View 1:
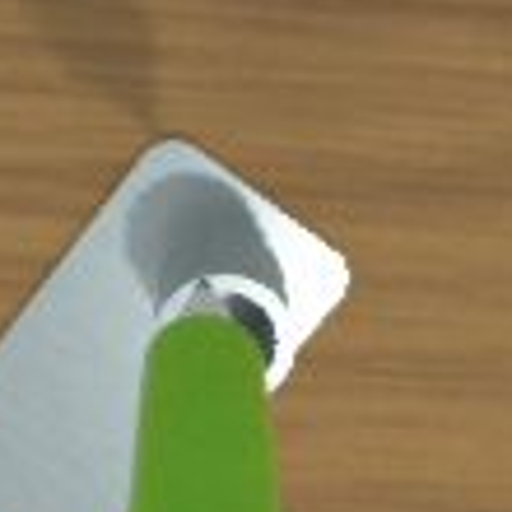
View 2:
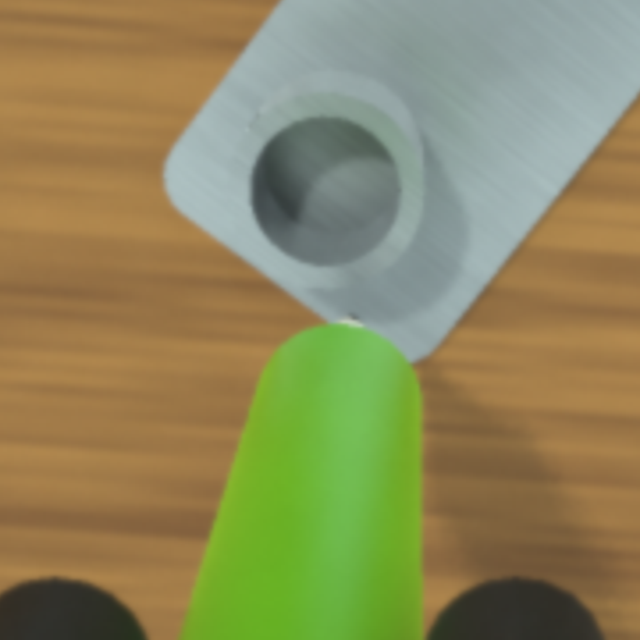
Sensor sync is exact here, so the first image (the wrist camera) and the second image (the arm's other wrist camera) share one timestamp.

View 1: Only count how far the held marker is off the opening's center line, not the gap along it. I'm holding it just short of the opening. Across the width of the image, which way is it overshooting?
To the left.
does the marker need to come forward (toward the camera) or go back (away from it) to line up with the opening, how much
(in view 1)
back, 14.6 mm
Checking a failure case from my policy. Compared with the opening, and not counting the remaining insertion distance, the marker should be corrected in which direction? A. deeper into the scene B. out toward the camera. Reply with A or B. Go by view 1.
A
